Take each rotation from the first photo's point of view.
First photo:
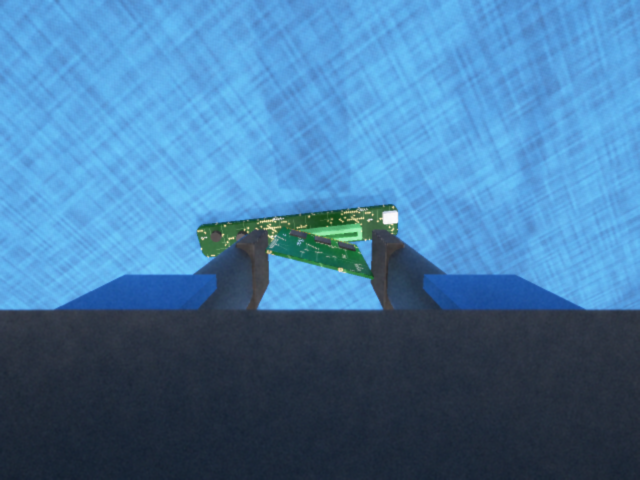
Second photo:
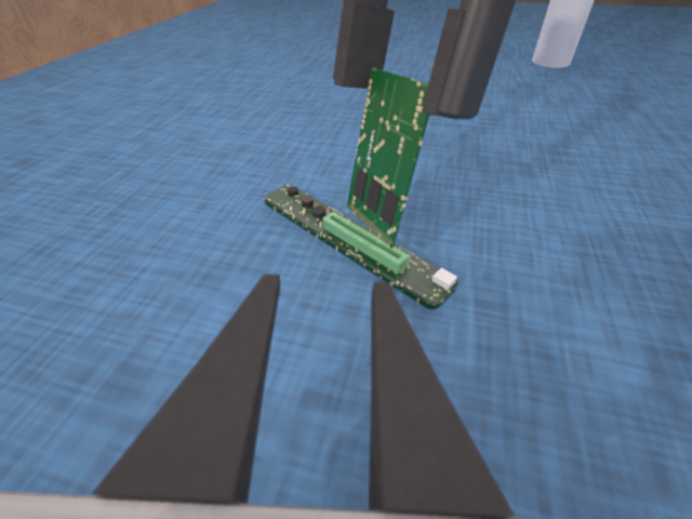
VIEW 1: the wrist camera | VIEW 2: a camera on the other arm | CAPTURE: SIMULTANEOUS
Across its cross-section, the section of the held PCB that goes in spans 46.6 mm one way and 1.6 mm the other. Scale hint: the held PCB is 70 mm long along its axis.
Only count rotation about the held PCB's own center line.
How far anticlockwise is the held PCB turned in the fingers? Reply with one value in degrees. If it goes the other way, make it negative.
-14
